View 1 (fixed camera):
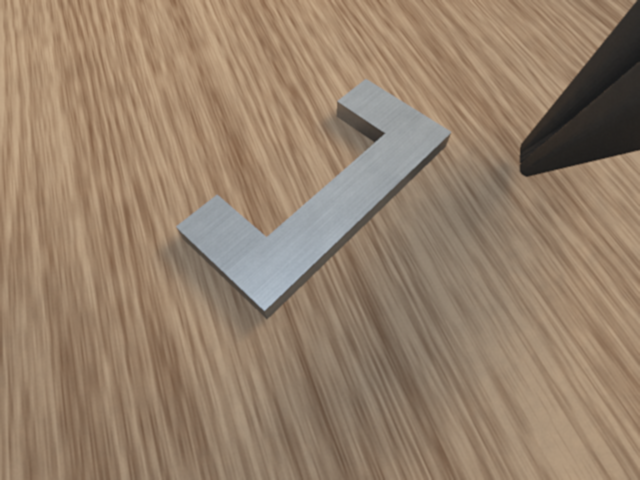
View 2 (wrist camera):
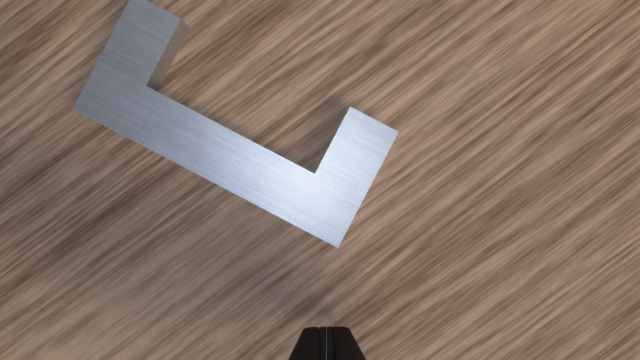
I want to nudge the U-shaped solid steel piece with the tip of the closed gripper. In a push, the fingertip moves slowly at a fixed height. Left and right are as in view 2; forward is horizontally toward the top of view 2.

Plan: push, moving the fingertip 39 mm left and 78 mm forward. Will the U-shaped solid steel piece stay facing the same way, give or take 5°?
No.
